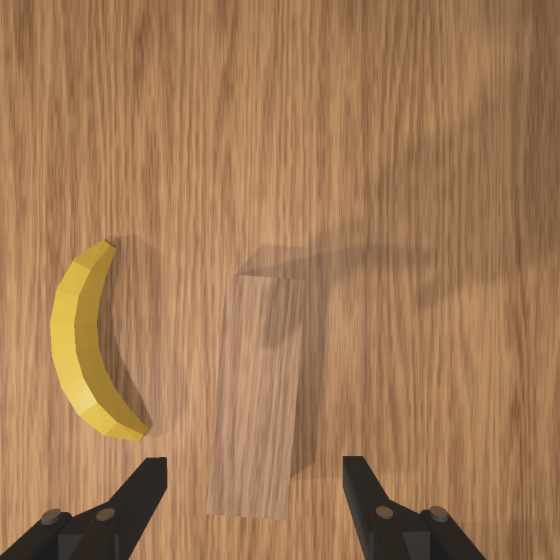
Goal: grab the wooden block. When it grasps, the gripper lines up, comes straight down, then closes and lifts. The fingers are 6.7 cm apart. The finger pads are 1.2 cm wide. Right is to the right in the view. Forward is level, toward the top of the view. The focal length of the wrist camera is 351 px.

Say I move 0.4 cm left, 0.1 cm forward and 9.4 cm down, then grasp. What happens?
It's held firmly, and lifts cleanly.
